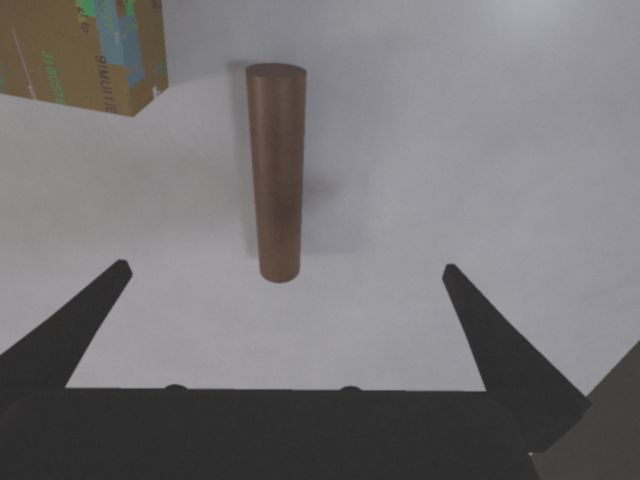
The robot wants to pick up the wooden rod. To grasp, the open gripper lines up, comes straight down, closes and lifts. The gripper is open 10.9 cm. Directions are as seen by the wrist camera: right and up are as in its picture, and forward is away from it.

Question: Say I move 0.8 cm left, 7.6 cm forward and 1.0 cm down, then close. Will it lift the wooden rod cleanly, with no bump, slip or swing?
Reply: No.
